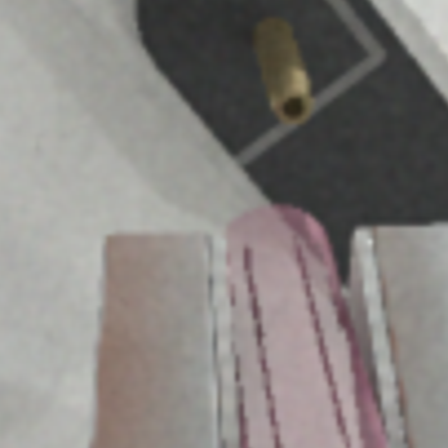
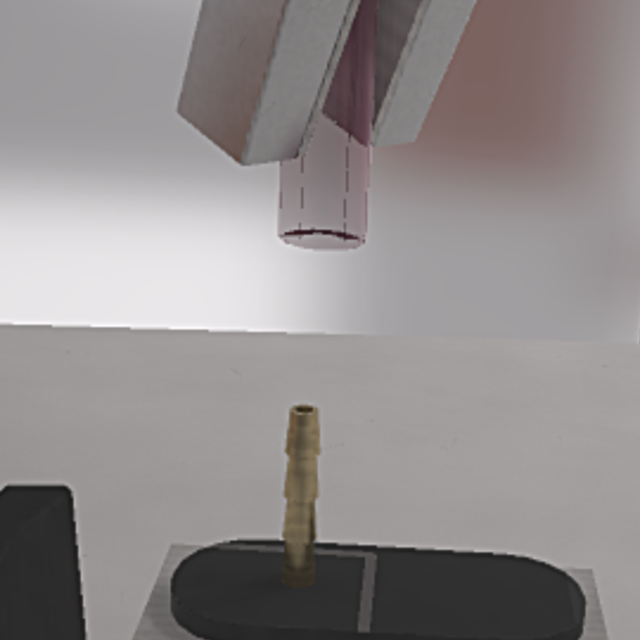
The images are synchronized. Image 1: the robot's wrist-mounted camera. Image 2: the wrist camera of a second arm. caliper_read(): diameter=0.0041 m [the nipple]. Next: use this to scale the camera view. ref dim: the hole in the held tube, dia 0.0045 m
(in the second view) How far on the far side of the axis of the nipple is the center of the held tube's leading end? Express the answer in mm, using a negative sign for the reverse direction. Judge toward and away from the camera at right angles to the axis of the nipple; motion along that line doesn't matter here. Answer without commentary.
-6
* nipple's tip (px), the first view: x=293, y=107
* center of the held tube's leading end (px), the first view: x=272, y=256
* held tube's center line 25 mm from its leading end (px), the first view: x=305, y=415
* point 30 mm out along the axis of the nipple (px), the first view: x=334, y=243
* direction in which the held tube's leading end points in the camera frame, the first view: [0.00, -0.44, 0.90]
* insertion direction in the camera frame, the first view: [0.00, -0.44, 0.90]
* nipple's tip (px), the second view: x=304, y=409
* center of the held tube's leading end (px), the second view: x=322, y=239
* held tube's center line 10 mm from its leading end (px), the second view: x=326, y=141
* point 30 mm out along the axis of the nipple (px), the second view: x=314, y=140
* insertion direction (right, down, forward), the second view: [-0.09, 0.92, 0.38]
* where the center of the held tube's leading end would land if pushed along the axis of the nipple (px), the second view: x=314, y=430
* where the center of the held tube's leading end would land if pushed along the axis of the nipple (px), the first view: x=252, y=160
